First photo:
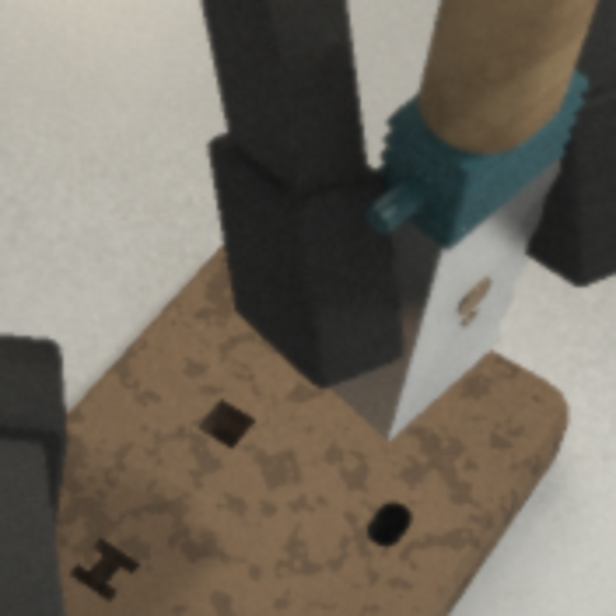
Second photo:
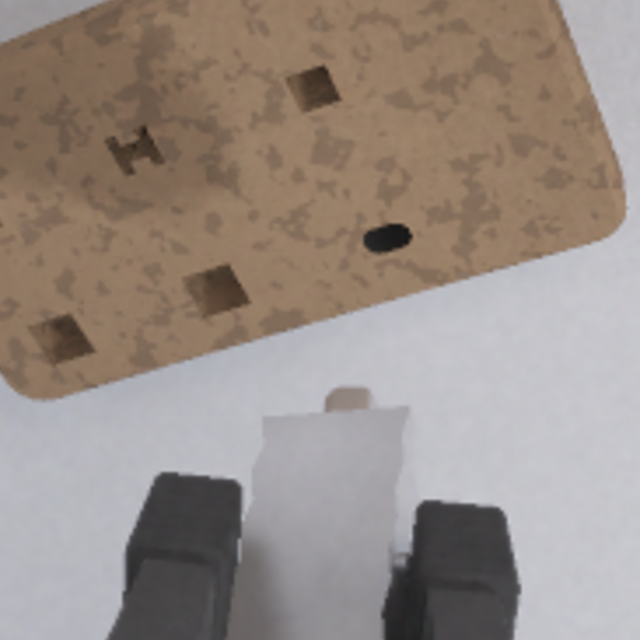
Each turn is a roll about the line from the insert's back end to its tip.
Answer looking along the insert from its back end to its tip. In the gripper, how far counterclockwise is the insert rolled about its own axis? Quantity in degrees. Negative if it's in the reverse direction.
17.8

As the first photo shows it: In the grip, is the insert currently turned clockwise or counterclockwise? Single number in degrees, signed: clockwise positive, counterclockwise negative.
-17.8

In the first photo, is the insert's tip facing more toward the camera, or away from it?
Away

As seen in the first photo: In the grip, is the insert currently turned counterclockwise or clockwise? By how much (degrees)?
Counterclockwise, 17.8°
